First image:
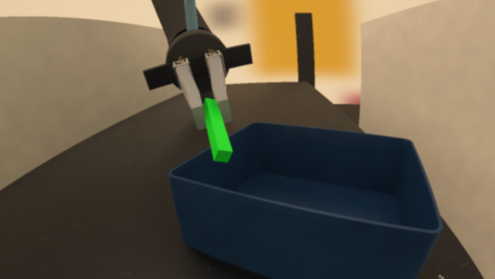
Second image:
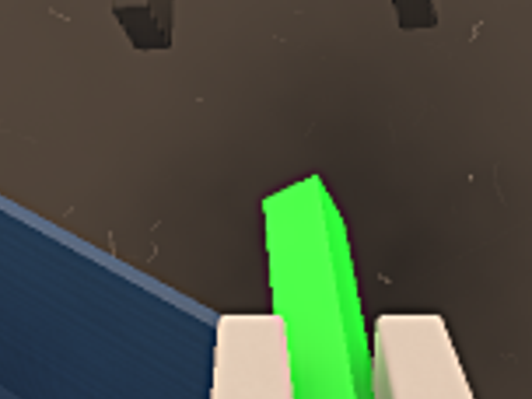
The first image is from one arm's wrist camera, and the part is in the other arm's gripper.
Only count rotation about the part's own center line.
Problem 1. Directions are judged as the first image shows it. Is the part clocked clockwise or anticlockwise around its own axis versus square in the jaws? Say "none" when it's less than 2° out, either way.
clockwise
